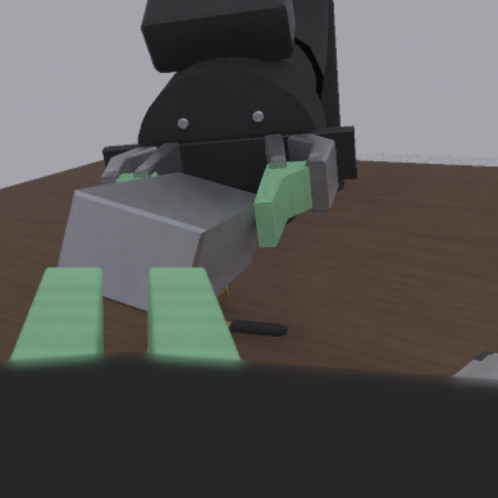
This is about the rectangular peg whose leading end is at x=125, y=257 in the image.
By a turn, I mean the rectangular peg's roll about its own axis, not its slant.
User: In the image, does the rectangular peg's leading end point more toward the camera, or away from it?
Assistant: toward
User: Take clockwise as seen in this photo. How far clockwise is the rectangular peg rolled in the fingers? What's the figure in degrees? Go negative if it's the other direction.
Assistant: 19
